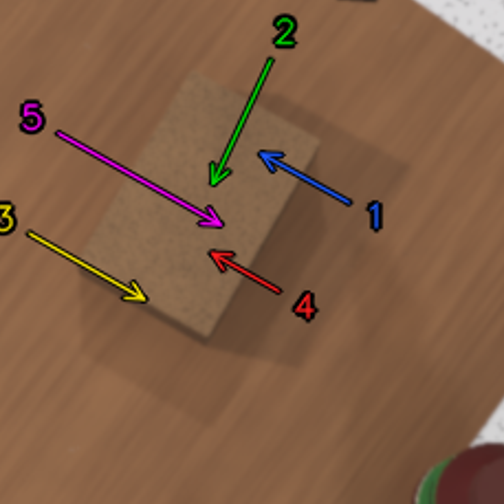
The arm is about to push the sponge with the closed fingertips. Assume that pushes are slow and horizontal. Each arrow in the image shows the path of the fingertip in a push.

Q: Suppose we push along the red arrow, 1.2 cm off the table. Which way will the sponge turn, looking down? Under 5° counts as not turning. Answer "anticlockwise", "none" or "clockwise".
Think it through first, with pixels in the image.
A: The push goes from (279, 291) to (212, 253).
In the image, it goes mostly left.
The center of mass is at (199, 208).
The push's line passes below the center of mass.
Pushing left, below the center of mass, turns it clockwise.
Answer: clockwise
